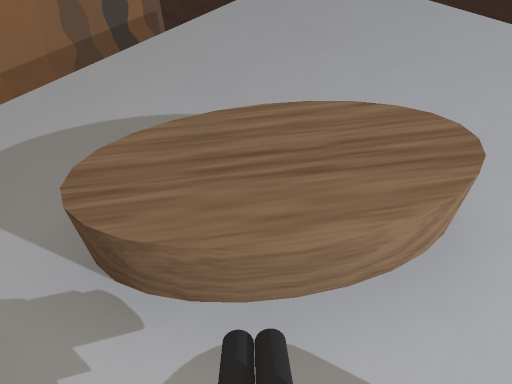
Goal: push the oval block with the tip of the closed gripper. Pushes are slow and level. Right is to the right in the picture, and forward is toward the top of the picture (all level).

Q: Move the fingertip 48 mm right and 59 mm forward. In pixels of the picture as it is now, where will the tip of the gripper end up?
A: (374, 197)

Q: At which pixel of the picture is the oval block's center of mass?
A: (279, 193)

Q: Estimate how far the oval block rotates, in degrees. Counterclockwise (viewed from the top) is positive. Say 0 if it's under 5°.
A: 17

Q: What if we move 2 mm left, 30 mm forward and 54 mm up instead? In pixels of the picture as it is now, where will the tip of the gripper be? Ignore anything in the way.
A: (243, 145)

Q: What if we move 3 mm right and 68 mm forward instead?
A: (262, 182)
